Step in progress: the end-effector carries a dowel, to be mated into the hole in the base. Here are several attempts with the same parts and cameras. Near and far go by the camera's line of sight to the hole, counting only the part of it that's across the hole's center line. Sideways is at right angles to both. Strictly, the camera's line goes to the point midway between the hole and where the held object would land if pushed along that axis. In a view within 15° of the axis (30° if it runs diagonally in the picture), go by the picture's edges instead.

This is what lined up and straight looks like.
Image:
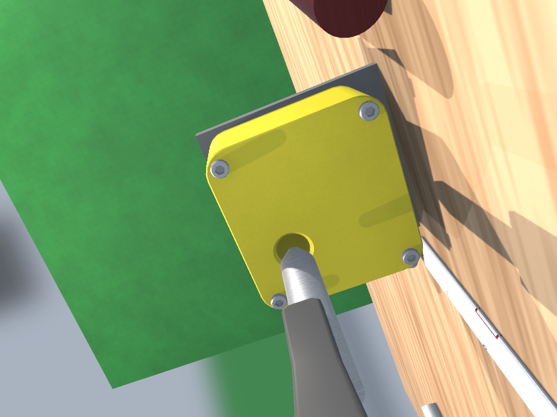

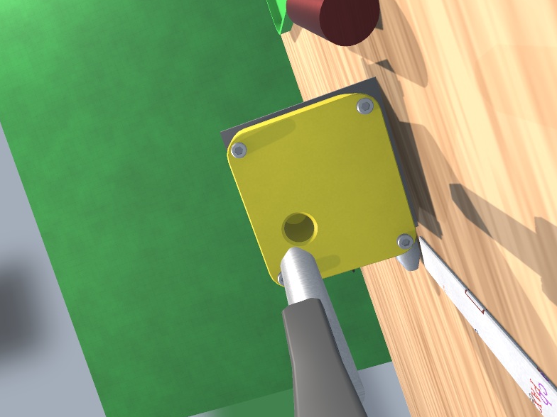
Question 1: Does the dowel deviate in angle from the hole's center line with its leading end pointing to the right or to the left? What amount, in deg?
left, 1°
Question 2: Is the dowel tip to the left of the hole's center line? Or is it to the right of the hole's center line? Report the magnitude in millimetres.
left, 4 mm
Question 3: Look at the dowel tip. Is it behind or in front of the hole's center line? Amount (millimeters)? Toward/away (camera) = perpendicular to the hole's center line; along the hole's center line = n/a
0 mm
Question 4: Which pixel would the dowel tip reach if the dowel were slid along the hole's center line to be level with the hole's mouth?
(289, 232)
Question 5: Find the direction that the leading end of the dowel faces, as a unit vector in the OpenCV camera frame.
[-0.02, -0.34, 0.94]

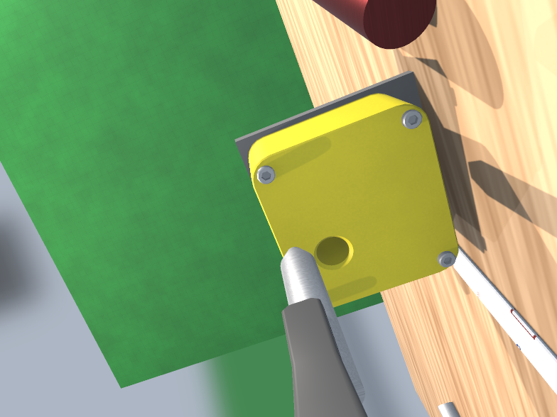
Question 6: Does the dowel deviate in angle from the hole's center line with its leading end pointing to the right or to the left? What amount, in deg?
0°
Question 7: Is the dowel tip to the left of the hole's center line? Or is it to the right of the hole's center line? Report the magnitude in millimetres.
left, 13 mm
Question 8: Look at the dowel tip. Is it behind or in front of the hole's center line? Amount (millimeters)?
in front, 8 mm
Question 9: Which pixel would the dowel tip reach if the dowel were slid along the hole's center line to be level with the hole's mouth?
(292, 245)
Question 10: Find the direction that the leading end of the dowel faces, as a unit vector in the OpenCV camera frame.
[-0.02, -0.34, 0.94]

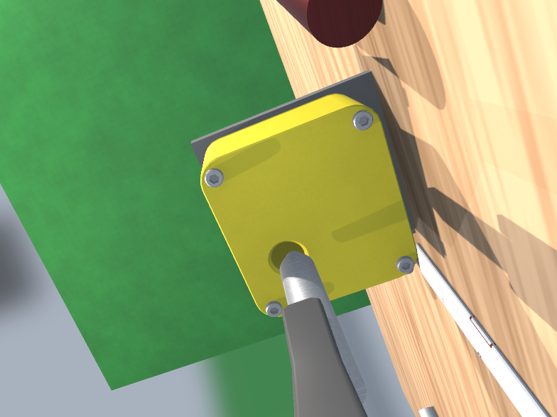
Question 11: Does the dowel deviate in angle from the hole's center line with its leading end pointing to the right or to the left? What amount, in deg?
left, 1°
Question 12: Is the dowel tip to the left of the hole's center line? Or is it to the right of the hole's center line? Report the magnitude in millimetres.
right, 2 mm
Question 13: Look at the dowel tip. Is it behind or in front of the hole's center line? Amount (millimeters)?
in front, 1 mm
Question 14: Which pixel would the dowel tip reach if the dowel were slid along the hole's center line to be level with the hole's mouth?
(293, 255)
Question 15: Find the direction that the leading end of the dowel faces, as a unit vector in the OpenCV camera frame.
[-0.03, -0.30, 0.95]

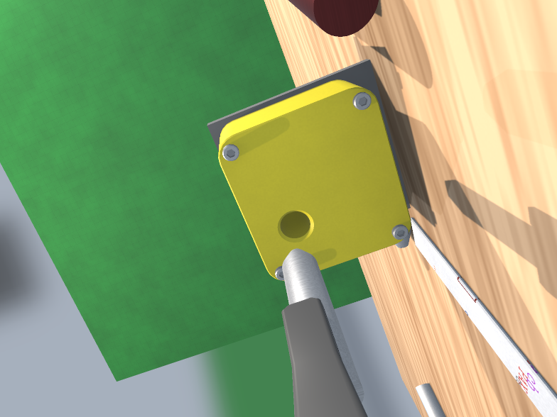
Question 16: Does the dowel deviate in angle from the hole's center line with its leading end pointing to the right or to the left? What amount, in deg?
right, 1°
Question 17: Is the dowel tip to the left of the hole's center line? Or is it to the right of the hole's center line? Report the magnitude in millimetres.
left, 3 mm
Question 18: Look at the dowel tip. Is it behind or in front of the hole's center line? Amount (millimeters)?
0 mm
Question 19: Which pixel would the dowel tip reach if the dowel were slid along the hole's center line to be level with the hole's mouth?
(288, 228)
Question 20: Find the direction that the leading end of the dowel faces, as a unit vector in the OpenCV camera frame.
[0.00, -0.33, 0.95]

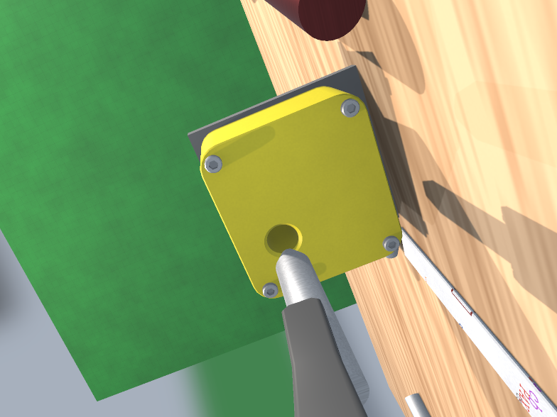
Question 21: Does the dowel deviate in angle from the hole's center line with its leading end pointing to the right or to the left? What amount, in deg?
0°
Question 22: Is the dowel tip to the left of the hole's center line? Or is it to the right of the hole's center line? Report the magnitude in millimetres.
0 mm
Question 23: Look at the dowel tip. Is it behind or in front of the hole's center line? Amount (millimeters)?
0 mm
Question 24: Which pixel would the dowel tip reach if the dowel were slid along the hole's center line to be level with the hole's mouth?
(283, 240)
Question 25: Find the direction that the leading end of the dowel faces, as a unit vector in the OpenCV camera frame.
[-0.07, -0.32, 0.95]

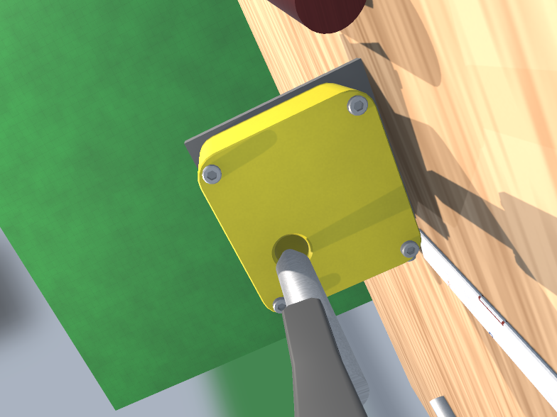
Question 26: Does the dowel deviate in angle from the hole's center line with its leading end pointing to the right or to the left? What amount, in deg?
0°
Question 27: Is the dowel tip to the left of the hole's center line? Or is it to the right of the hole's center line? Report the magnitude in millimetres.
left, 1 mm
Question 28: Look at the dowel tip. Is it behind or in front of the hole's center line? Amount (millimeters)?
behind, 1 mm
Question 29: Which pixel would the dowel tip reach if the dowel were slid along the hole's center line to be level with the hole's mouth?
(289, 255)
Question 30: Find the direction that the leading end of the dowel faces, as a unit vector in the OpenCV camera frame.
[-0.07, -0.32, 0.95]

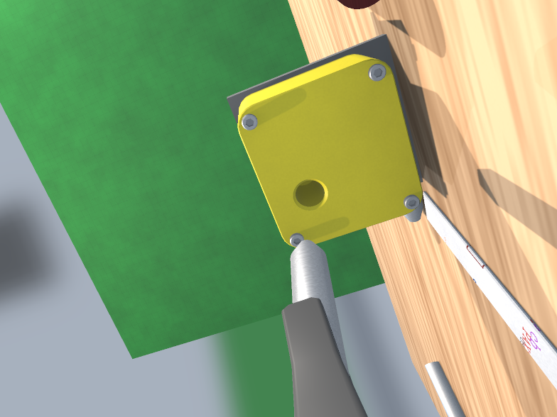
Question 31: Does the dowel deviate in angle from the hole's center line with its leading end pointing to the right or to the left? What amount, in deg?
right, 5°
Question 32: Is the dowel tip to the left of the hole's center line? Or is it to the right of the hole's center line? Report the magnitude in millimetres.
left, 7 mm
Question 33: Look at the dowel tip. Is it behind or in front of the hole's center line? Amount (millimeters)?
behind, 3 mm
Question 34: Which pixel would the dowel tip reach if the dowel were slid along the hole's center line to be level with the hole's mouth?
(295, 206)
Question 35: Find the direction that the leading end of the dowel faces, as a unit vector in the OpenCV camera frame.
[0.09, -0.41, 0.91]
